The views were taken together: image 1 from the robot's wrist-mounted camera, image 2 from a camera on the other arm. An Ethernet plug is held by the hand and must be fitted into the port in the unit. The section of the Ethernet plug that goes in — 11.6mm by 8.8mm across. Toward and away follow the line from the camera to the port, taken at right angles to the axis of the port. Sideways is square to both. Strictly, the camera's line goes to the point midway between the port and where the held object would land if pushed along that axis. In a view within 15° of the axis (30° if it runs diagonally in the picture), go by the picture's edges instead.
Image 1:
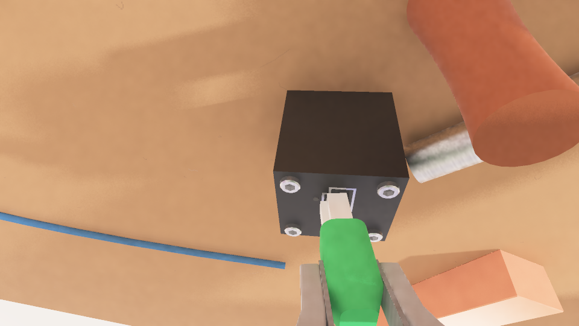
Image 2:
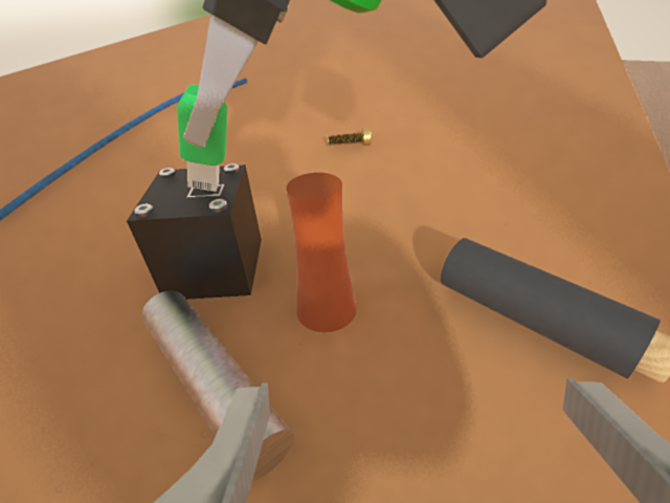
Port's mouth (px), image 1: (340, 200)
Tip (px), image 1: (335, 205)
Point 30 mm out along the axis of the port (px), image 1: (342, 286)
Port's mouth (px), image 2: (205, 190)
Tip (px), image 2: (203, 185)
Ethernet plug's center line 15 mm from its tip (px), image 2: (203, 155)
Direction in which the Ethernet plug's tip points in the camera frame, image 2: [-0.21, 0.70, 0.68]
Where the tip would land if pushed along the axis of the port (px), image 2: (204, 189)
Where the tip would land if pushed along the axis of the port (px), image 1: (335, 201)

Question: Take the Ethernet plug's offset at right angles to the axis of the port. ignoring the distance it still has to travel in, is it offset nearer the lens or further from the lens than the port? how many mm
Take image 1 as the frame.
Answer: further from the lens, 0.7 mm

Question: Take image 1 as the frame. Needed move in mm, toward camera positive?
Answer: 0.7 mm

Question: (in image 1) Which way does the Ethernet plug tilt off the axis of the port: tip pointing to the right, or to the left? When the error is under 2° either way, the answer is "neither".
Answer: Left

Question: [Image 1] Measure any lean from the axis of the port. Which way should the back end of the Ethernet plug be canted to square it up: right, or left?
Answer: It should be canted left.

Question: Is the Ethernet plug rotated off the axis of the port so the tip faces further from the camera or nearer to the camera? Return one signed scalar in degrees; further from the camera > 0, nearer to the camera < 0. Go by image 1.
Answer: 15

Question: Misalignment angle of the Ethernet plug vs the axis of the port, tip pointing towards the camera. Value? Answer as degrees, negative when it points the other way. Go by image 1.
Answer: -15

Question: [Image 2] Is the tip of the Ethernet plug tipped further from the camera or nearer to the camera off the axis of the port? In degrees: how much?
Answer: Further, 11°

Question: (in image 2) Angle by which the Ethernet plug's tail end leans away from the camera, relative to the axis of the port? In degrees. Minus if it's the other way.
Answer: -11
